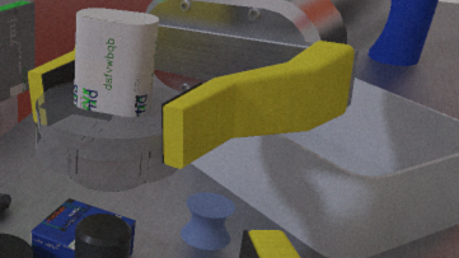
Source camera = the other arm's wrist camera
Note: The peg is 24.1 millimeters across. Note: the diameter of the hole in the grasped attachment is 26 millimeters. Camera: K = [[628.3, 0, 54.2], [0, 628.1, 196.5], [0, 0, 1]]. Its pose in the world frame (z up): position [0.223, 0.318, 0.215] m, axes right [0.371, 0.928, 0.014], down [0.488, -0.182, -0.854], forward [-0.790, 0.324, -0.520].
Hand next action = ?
It's lined up and straight, so guide it straight on.
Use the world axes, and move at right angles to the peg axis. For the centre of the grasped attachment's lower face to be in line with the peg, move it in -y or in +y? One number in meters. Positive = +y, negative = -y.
-0.0002
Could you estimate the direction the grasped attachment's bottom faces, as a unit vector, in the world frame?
[0.01, 0.00, -1.00]
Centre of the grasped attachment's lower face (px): x=107, y=171
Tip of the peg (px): x=103, y=226
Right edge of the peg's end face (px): x=127, y=228
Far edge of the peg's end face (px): x=104, y=213
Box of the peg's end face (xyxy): [79, 213, 127, 240]
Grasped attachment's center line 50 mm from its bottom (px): x=115, y=50
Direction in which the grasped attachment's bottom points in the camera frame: [-0.01, 0.86, 0.52]
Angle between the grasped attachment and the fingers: 85.8 deg
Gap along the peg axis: 0.0263 m
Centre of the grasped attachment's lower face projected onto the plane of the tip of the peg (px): x=104, y=226
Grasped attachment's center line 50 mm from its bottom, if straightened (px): x=115, y=50
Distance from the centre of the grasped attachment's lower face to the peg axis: 0.0002 m
